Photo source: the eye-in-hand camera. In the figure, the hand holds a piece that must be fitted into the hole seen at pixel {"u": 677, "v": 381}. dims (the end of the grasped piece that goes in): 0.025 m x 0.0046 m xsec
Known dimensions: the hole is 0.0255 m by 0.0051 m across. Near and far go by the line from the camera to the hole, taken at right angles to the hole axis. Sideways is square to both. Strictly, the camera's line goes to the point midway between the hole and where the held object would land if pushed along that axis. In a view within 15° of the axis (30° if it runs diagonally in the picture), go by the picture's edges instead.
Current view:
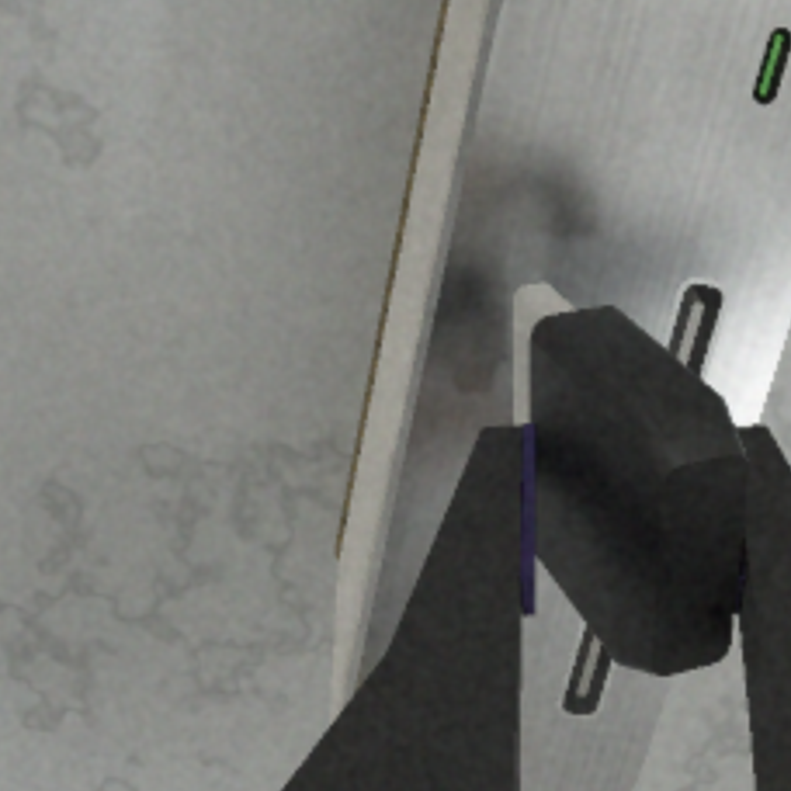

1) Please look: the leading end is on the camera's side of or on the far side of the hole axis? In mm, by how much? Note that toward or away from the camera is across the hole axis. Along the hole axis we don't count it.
12 mm to the camera's side

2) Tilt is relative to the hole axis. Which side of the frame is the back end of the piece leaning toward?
Right

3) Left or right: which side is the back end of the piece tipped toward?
Right

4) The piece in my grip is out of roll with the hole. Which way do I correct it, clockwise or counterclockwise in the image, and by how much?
Clockwise, by 14°.

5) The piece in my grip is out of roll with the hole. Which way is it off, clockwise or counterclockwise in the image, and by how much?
Counterclockwise, by 14°.

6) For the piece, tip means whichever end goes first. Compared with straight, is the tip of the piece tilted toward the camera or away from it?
The tip is tilted 9° toward the camera.

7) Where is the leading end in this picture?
x=531, y=387

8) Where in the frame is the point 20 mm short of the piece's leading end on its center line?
x=607, y=470

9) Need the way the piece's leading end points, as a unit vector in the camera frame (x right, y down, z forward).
[-0.40, -0.47, 0.79]

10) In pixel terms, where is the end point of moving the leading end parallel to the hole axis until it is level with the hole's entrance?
x=520, y=345

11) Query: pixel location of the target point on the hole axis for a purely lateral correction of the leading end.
x=700, y=424
